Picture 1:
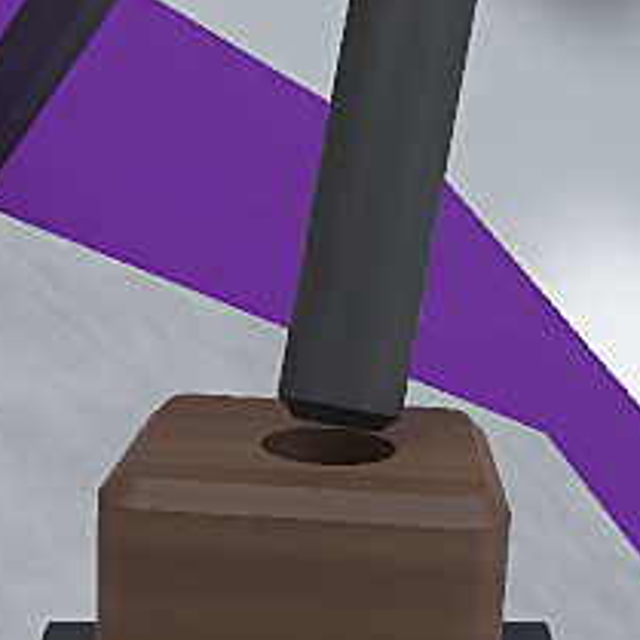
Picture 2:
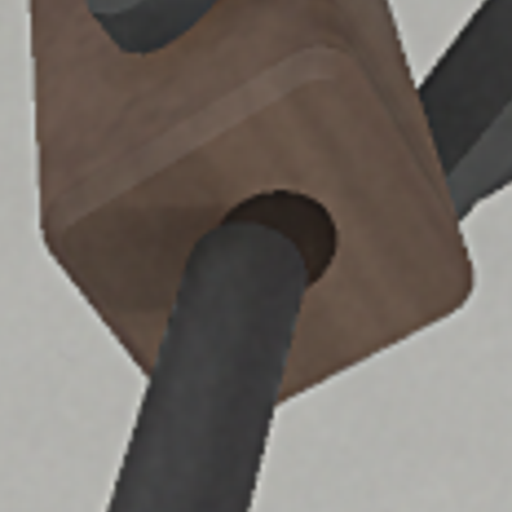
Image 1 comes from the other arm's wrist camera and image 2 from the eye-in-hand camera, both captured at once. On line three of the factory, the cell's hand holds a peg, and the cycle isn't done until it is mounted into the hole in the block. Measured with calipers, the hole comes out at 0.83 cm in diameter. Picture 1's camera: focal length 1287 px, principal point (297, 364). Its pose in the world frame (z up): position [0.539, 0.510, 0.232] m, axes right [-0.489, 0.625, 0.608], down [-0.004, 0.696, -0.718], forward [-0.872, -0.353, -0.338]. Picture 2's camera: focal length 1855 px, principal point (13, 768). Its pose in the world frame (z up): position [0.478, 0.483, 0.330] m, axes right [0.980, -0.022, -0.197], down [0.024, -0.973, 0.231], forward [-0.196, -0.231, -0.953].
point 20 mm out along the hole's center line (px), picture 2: (312, 441)
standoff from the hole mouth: 1 mm
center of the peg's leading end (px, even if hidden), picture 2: (249, 264)
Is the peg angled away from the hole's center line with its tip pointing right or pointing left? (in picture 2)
right
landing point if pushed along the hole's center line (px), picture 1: (335, 438)
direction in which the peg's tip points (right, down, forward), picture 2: [0.24, -0.75, 0.62]
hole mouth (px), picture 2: (273, 246)
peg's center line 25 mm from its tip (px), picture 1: (407, 28)
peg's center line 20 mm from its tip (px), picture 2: (192, 462)
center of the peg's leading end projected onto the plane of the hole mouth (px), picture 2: (247, 256)
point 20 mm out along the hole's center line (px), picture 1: (345, 109)
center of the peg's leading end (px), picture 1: (335, 424)
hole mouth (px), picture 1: (328, 445)
